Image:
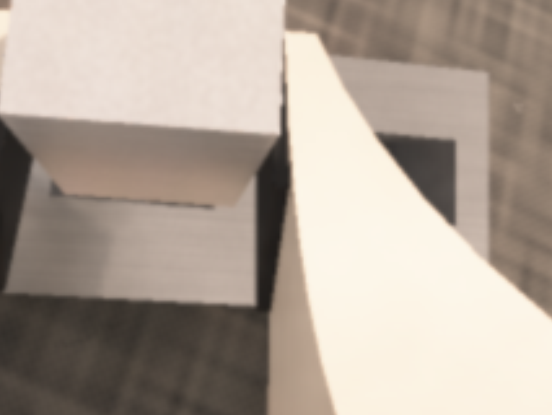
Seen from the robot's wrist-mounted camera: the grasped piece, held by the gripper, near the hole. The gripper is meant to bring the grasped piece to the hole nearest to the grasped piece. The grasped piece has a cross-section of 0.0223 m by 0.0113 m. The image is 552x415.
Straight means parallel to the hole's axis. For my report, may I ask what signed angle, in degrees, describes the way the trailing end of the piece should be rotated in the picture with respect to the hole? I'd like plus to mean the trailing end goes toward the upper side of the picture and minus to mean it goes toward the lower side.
-7°
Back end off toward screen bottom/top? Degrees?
Toward screen top, 7°
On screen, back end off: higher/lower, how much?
Higher, 7°
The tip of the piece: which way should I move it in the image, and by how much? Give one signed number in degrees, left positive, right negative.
15°
